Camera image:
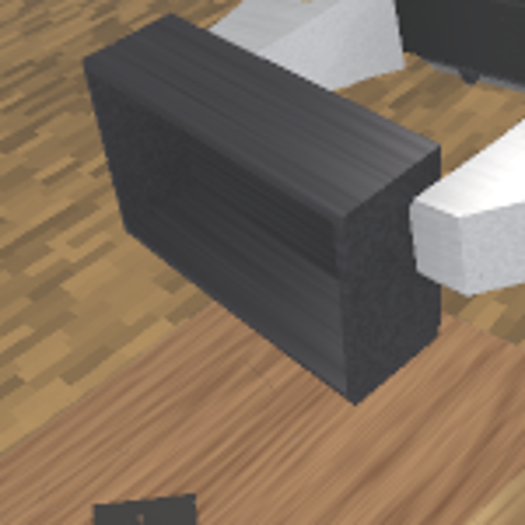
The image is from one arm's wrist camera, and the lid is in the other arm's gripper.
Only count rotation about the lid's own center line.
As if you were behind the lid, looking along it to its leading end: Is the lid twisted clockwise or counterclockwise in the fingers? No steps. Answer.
Counterclockwise

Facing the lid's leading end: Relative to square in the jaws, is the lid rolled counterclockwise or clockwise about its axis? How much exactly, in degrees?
Clockwise, 11 degrees
